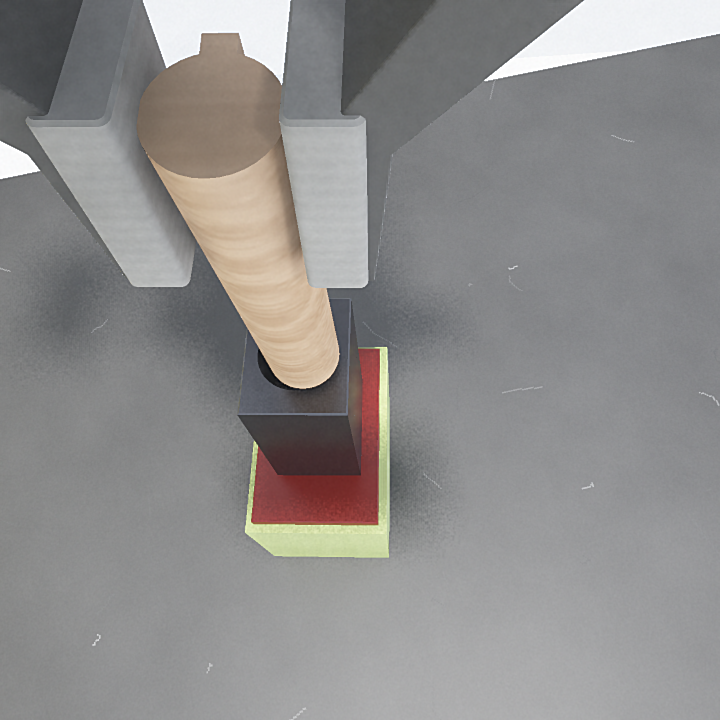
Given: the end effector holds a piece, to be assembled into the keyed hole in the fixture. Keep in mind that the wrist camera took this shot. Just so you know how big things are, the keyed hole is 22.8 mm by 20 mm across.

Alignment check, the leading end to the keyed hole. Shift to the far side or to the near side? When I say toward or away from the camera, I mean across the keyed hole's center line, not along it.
Far side
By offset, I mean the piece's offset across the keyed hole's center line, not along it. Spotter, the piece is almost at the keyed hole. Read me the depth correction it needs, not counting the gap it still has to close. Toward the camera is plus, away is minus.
-2.7 mm
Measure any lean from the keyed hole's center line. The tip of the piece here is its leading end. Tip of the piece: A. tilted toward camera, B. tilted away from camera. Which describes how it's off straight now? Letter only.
B
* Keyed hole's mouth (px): (296, 353)
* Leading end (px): (303, 354)
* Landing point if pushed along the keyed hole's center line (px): (306, 360)
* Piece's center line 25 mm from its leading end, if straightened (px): (287, 303)
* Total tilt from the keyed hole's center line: 7°
